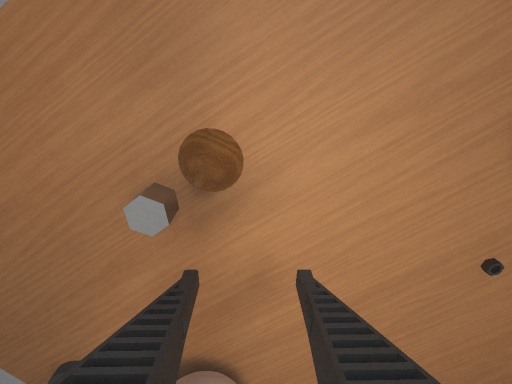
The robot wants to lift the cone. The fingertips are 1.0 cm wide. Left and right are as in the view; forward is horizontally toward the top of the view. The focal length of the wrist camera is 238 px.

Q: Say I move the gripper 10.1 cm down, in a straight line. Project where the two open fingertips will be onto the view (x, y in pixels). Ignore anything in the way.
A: (219, 204) and (277, 204)

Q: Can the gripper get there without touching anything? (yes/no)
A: yes

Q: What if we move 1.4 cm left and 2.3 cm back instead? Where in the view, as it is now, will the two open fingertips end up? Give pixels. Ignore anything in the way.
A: (179, 307) and (271, 307)

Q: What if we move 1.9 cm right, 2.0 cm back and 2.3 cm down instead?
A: (234, 277) and (314, 277)

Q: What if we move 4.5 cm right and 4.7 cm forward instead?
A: (279, 203) and (388, 204)

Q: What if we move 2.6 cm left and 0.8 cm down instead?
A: (159, 269) and (252, 268)

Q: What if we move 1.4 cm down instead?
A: (203, 262) and (292, 261)

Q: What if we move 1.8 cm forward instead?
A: (196, 251) and (298, 251)

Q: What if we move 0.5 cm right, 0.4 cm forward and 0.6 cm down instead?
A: (209, 264) and (303, 264)
